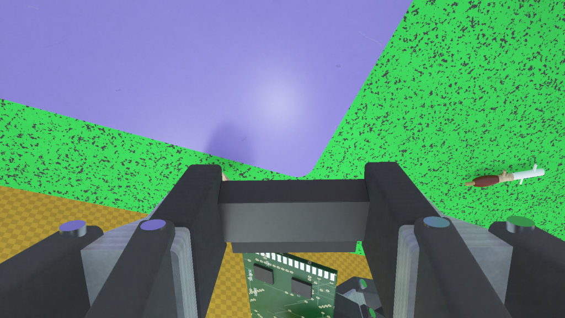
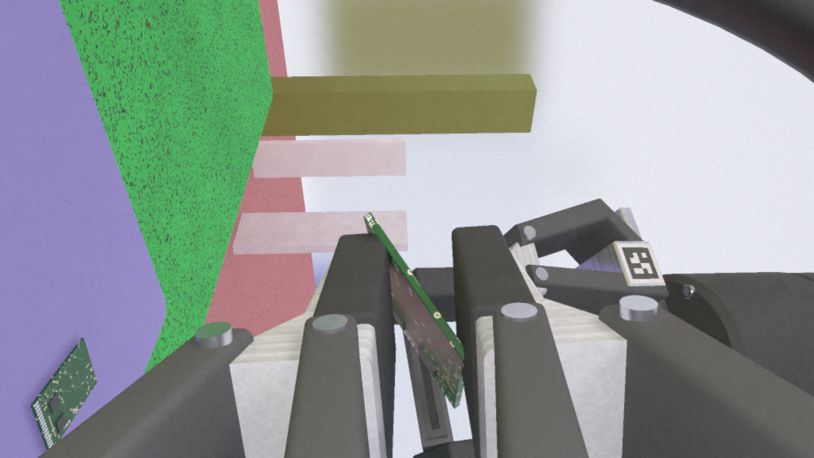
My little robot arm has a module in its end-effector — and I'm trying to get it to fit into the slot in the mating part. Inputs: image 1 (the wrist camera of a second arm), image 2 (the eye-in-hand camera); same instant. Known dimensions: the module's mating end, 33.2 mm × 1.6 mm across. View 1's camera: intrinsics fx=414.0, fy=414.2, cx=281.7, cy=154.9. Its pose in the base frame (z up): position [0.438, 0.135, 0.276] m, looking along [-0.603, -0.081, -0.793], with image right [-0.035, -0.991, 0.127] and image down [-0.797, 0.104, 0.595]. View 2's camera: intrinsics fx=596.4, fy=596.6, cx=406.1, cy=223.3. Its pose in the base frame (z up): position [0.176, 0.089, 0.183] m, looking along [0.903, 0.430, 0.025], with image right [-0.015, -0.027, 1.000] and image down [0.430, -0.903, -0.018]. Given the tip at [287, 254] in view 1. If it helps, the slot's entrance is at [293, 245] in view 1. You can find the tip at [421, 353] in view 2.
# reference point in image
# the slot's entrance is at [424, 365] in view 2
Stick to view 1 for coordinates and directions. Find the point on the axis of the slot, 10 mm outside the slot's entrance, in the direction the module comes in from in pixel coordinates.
[294, 264]

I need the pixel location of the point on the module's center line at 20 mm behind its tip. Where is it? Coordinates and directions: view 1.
[288, 289]

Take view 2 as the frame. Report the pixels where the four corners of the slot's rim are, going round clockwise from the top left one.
[410, 307], [417, 305], [439, 428], [431, 430]

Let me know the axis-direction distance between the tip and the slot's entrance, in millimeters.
5.5

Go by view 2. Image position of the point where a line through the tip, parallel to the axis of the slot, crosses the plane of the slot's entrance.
[421, 357]

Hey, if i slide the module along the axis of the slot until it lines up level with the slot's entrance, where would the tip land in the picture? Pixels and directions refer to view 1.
[287, 244]

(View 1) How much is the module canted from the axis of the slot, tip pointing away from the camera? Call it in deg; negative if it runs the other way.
0

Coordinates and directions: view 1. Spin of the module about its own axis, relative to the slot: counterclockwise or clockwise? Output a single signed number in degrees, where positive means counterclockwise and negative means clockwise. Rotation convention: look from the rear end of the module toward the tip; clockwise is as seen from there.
23

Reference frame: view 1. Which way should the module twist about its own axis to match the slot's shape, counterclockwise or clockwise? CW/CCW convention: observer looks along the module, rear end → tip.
Clockwise

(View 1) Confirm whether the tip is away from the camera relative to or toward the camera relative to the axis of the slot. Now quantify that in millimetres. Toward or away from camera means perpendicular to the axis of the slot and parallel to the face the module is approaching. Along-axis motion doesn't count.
0.4 mm away

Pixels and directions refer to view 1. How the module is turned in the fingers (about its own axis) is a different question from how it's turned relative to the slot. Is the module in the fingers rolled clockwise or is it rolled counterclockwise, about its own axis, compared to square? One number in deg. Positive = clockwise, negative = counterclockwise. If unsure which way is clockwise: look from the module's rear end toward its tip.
-30
